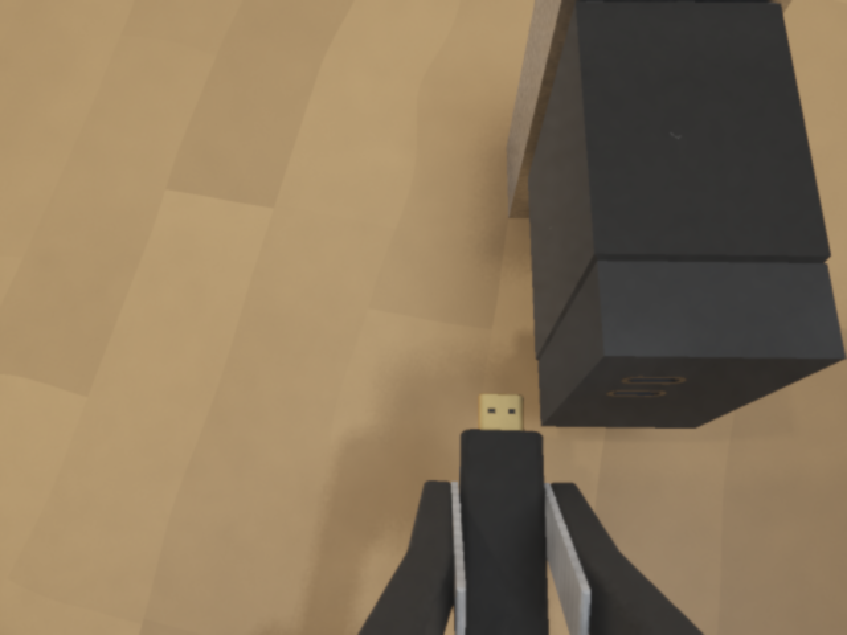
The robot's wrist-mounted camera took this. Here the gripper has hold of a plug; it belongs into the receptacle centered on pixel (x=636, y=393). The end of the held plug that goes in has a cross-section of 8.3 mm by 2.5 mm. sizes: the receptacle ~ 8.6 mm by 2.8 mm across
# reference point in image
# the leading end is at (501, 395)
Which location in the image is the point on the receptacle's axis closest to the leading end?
(636, 394)

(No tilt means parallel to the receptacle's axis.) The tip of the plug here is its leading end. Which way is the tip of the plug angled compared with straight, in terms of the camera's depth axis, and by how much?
Away from the camera, 4°

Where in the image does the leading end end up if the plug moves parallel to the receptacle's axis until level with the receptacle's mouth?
(500, 393)

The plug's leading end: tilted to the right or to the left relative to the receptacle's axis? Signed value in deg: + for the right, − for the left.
0

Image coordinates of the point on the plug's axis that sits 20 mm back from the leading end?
(501, 507)

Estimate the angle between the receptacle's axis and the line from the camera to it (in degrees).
78

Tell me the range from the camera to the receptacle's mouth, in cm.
12.9 cm

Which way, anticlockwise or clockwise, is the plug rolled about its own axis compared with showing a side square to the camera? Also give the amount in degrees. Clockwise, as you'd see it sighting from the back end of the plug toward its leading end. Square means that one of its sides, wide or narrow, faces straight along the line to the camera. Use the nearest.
5° clockwise

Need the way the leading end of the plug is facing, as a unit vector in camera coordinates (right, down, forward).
[0.04, -0.92, 0.39]

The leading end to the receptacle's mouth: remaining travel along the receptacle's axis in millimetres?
0 mm

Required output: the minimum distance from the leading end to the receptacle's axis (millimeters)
24
